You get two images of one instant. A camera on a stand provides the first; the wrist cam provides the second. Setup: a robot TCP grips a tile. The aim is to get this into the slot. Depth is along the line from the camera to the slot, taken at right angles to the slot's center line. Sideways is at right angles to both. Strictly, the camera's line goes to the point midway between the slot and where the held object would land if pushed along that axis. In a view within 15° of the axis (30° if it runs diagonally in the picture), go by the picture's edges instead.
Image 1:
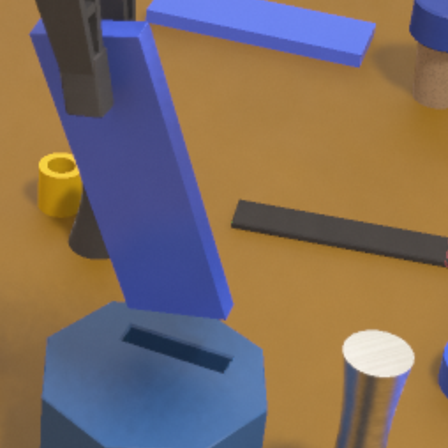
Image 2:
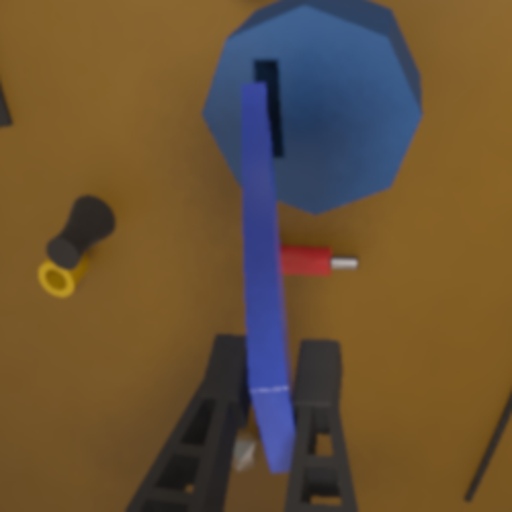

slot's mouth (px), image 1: (176, 348)
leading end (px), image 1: (180, 306)
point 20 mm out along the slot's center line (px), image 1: (181, 293)
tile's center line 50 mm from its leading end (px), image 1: (136, 173)
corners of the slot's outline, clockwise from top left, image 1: (131, 325), (231, 357), (223, 372), (121, 339)
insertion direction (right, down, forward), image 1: [-0.05, 0.81, 0.58]
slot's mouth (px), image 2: (268, 110)
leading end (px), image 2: (258, 128)
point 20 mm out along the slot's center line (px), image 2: (254, 135)
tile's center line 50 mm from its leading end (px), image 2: (264, 255)
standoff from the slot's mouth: 15.3 mm
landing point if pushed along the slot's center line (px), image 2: (268, 110)
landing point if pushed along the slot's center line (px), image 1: (176, 348)
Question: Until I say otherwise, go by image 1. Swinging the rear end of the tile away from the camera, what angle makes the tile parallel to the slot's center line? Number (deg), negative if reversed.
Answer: +6
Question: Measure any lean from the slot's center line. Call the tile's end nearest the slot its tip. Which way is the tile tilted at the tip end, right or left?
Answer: Right
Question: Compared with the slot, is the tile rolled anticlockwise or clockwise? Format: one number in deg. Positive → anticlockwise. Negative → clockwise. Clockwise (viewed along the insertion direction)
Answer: -1
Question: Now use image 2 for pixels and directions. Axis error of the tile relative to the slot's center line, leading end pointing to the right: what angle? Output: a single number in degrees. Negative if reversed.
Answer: -17
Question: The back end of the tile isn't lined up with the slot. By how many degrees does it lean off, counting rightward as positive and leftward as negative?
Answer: +17°
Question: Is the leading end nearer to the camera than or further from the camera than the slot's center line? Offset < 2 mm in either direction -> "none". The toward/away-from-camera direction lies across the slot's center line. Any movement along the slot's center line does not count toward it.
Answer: none
